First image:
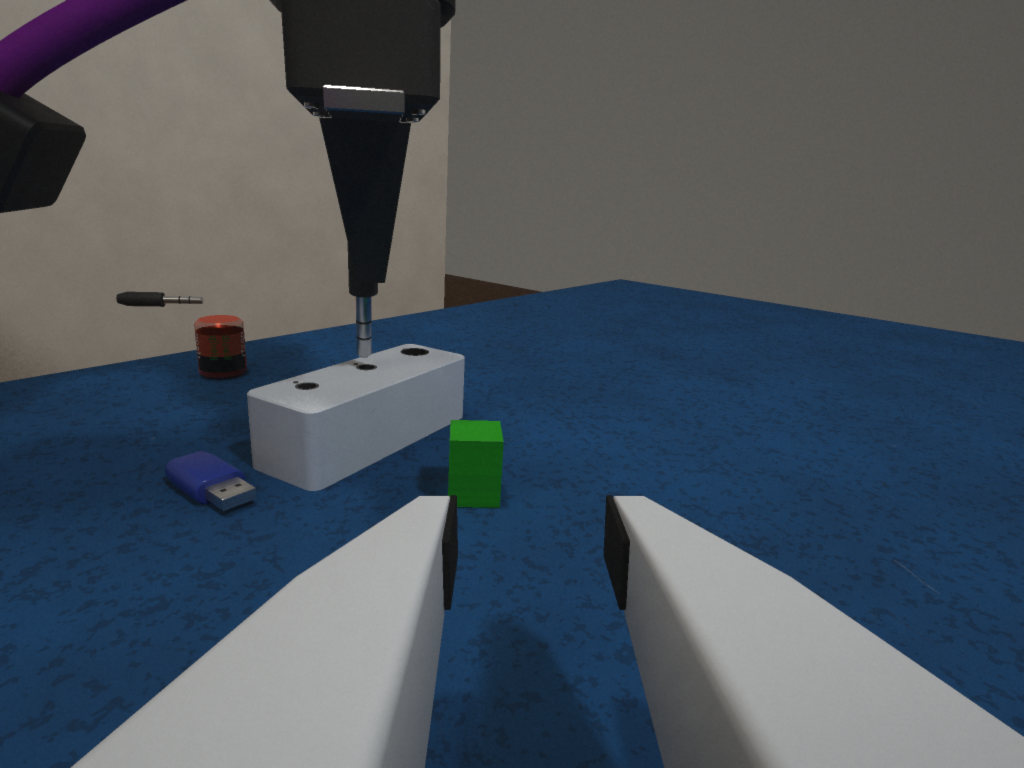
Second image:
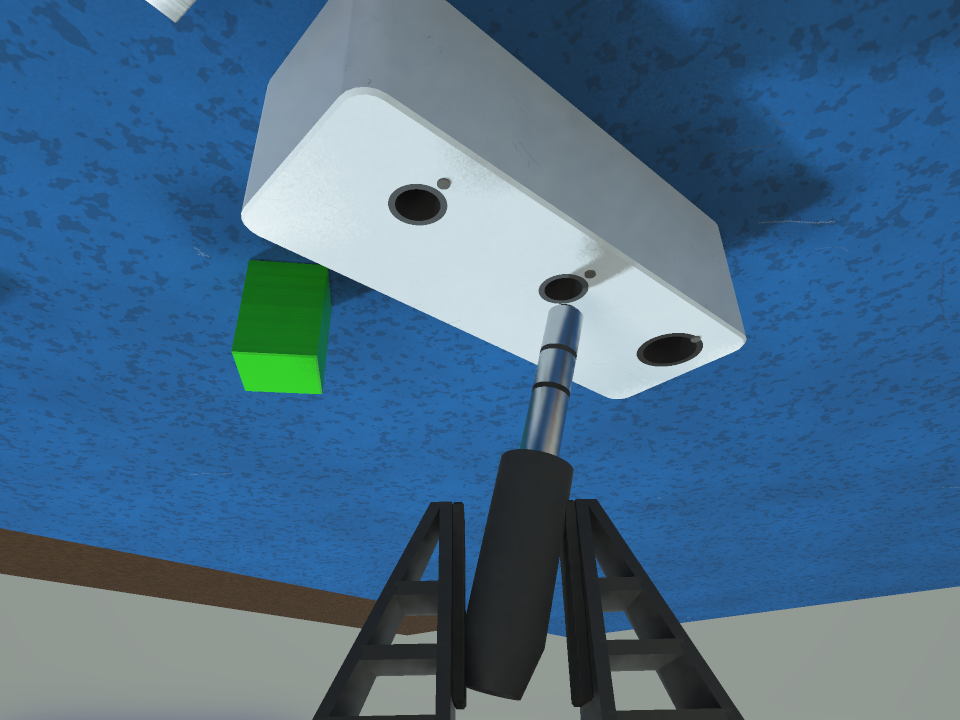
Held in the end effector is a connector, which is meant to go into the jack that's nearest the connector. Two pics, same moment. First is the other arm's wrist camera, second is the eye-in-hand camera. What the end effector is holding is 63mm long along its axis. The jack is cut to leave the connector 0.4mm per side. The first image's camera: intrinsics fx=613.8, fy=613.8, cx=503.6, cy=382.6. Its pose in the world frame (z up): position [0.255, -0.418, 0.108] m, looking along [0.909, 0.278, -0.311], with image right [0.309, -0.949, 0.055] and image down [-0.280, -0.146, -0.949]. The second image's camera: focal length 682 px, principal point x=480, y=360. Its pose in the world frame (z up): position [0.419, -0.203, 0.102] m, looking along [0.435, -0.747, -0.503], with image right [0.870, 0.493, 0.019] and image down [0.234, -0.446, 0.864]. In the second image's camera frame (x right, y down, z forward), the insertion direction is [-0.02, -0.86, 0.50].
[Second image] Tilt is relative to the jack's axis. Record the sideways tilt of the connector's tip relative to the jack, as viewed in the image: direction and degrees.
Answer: Right, 14°
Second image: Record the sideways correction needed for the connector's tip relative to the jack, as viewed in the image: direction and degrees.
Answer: Left, 14°
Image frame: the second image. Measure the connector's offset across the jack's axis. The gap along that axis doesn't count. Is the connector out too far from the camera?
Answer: No
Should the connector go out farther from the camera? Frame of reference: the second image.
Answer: Yes
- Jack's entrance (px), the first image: x=366, y=367
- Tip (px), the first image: x=364, y=355
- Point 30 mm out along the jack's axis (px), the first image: x=365, y=299
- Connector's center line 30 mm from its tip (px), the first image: x=363, y=291
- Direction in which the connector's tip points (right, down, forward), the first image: [-0.11, 0.85, 0.52]
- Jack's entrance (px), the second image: x=563, y=289
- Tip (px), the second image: x=566, y=311
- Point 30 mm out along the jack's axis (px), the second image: x=578, y=438
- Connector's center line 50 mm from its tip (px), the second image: x=512, y=592
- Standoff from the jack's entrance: 6 mm
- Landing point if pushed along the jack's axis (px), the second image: x=564, y=286
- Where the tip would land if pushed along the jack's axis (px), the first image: x=364, y=367
